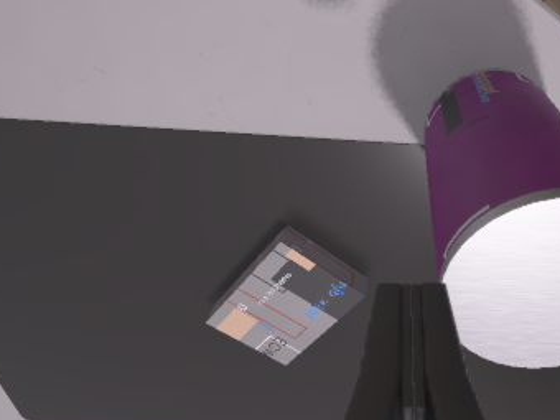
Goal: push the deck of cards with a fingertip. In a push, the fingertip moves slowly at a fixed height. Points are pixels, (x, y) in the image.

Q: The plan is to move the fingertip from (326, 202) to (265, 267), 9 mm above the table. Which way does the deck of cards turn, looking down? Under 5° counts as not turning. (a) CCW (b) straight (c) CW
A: a
